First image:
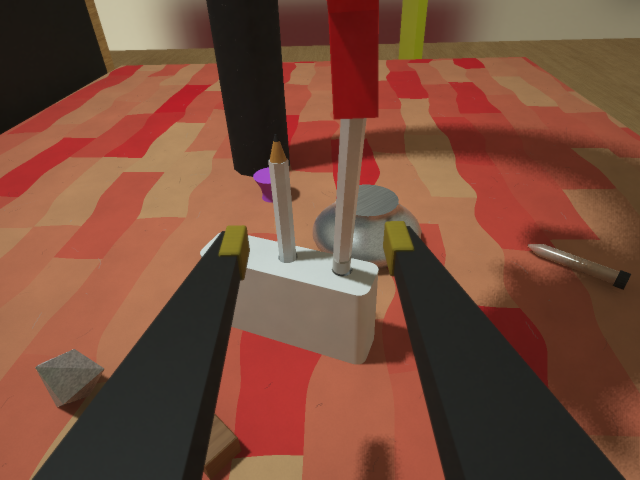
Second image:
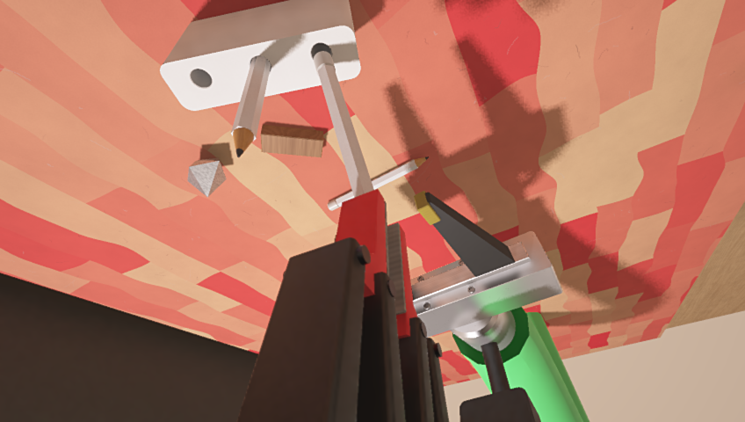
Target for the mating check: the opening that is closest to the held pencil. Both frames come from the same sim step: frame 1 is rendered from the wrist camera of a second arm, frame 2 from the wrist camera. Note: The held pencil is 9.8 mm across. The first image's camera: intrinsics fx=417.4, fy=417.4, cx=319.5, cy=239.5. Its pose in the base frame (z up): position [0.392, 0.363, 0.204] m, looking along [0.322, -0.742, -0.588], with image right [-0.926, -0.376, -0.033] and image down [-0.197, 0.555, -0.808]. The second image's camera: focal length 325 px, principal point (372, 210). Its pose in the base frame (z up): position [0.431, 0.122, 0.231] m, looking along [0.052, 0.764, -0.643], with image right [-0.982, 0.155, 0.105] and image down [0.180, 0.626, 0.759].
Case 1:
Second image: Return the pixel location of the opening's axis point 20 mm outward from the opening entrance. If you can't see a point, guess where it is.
(321, 71)

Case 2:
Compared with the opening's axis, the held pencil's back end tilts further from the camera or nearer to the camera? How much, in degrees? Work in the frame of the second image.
Further, 10°

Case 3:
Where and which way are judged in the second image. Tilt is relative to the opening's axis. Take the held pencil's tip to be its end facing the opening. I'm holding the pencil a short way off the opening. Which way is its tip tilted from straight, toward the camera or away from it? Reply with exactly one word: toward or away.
toward

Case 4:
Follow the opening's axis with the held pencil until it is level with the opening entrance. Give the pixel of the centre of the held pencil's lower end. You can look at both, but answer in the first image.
(341, 271)

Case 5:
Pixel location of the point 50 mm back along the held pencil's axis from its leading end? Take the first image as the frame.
(346, 203)

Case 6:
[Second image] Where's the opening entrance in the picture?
(321, 53)

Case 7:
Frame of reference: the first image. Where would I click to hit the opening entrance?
(342, 269)

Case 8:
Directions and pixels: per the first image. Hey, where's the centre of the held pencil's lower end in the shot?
(341, 268)

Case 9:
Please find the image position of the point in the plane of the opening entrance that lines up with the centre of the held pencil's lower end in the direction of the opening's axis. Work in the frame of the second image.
(322, 56)

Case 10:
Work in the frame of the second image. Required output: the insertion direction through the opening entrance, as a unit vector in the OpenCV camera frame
[-0.10, -0.76, 0.64]

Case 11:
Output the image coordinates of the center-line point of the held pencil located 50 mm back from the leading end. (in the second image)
(343, 127)

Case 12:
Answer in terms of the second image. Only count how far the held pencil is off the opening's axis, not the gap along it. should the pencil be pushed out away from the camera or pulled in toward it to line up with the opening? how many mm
pulled in toward the camera, 1.6 mm

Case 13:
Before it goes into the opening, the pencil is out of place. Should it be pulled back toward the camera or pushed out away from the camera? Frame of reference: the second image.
Pulled back

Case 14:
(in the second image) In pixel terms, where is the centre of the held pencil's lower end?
(322, 58)

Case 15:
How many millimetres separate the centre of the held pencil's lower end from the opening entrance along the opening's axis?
2.3 mm

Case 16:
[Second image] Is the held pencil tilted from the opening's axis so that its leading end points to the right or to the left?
Left
